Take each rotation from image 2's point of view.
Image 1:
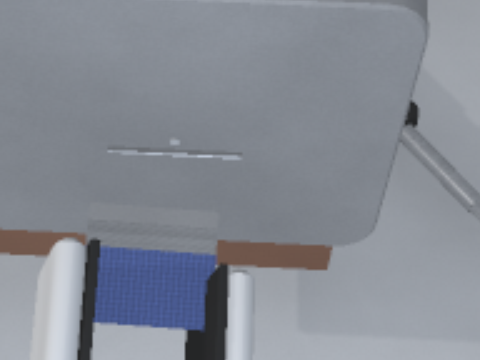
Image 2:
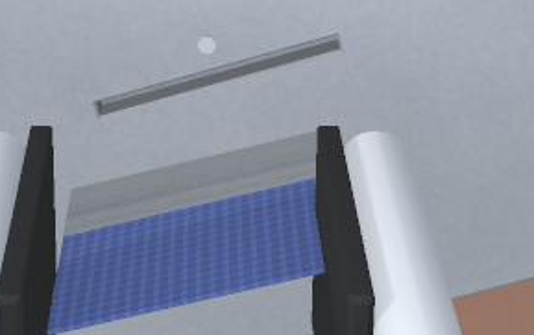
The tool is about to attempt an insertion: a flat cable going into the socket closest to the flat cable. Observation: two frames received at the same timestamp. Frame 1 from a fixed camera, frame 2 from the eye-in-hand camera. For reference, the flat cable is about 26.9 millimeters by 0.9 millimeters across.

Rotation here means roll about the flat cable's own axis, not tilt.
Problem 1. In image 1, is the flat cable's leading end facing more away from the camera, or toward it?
Away
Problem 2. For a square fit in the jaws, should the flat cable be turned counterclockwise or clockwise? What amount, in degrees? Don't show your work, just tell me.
Clockwise, 15.0 degrees
